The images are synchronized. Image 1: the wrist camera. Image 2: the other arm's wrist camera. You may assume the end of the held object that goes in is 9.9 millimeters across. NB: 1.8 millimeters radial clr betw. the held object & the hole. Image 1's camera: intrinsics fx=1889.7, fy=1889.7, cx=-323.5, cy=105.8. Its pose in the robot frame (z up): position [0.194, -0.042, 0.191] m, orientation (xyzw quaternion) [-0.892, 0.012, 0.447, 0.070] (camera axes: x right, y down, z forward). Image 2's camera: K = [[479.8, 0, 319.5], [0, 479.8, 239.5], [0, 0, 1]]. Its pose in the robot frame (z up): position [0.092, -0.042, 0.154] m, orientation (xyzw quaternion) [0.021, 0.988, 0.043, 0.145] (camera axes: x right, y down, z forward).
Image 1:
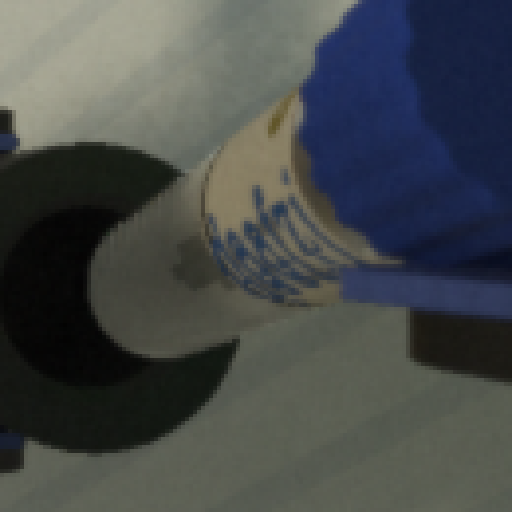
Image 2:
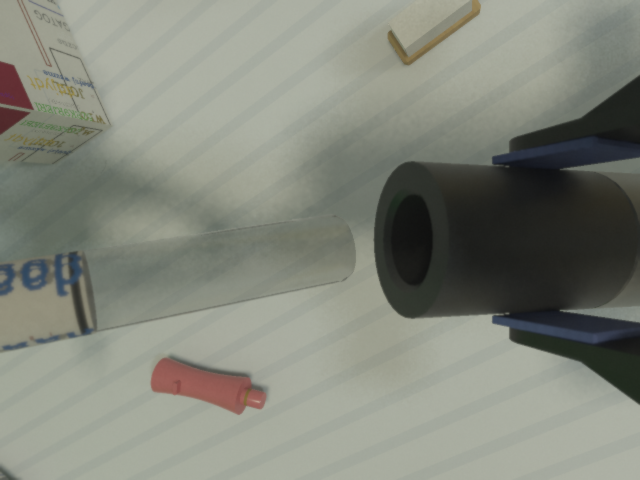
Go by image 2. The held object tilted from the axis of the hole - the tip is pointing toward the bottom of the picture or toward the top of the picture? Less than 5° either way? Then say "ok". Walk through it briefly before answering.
Tip at [341, 246]
30 mm back along its center line: [121, 286]
If it were straight, that would be at [119, 247]
The difference has a component of 37.3 px toward the bottom of the picture
At about 8.03 px/mm, that's 37.3 / 8.03 = 4.6 mm
Its rear end leans asin(4.6 / 30) = 9° that way, so its tip points toward the top of the picture
So: Up
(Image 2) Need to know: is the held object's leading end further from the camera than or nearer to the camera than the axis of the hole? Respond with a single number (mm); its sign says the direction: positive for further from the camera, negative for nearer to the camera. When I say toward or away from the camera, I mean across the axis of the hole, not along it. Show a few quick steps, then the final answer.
Image 2: tip at [341, 246], hole at [405, 240]
Image 1: tip at [157, 287], hole at [92, 297]
Let g be the gap along the axis, d the offset away from image 2's camera, and s the offset downward in image 2
s ≈ 1.0 mm
In image 2 it looks 9.1 mm out along the axis: 0.89 g + 0.46 d = 9.1
In image 1 it looks 4.2 mm out along the axis: 0.26 g + 0.95 d - 0.17 s = 4.2
Solving: g = 9.1 mm, d = 2.1 mm
So: 2.1
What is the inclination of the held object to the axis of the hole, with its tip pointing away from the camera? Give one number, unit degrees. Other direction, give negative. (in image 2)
4
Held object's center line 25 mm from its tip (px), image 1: [253, 235]
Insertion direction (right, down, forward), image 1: [-0.05, 0.06, 1.00]
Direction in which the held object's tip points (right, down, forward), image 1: [0.03, 0.21, 0.98]
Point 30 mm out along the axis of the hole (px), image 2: [195, 240]
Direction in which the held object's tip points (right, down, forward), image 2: [0.92, -0.15, 0.37]
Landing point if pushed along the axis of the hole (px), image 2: [399, 246]
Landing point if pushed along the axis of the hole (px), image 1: [120, 283]
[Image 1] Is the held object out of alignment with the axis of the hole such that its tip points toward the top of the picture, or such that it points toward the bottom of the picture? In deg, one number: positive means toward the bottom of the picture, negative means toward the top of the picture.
8
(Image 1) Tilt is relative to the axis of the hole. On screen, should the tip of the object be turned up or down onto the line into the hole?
up
